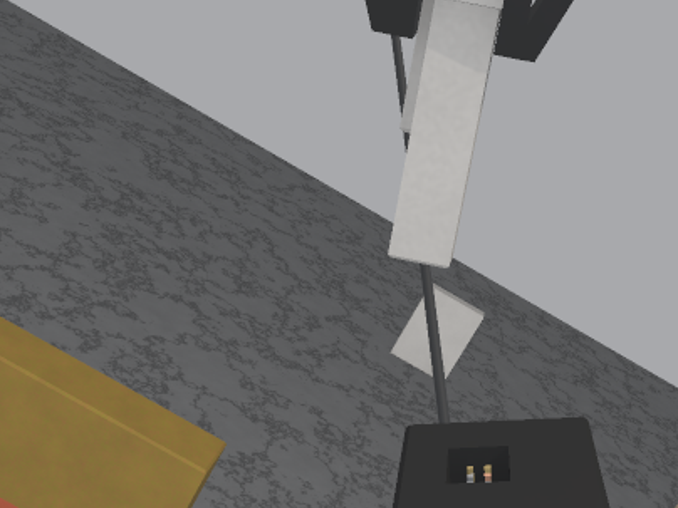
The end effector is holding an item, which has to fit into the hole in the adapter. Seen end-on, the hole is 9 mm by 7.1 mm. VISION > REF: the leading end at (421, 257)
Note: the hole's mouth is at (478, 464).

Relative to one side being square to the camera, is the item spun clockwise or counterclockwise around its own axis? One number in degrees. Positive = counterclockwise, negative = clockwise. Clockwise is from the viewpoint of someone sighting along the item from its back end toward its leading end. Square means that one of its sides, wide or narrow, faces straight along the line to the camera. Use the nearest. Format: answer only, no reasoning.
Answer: -3
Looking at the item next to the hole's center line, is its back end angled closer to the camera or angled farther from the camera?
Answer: Farther
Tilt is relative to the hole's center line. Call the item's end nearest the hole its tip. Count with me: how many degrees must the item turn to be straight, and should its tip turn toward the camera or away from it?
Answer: 5 degrees, away from the camera.
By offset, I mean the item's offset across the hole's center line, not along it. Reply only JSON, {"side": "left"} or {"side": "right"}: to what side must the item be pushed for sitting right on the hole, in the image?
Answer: {"side": "right"}
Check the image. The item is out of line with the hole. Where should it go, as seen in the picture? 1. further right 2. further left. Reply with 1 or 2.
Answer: 1
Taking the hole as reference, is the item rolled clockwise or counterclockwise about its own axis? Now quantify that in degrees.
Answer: Clockwise, 2 degrees
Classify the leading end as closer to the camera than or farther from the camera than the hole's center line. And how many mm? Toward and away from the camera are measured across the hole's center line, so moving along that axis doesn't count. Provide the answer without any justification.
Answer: Farther, 1.9 mm
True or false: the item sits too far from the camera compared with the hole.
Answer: True
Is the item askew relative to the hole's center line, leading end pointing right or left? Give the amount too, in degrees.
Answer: Left, 15 degrees
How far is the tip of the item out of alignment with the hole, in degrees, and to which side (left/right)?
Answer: 15 degrees, left
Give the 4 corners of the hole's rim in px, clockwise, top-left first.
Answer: (448, 448), (508, 445), (510, 481), (445, 483)
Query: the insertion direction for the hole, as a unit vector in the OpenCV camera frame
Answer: [0.07, 0.95, 0.30]
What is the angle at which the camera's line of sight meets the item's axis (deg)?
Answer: 81 degrees
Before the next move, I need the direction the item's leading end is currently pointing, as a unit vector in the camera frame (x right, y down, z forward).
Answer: [-0.19, 0.96, 0.20]
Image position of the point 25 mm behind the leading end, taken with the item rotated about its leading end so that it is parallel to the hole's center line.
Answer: (403, 18)
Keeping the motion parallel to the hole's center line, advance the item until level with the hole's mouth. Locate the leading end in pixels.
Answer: (436, 459)
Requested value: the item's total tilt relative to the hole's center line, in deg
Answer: 16 degrees
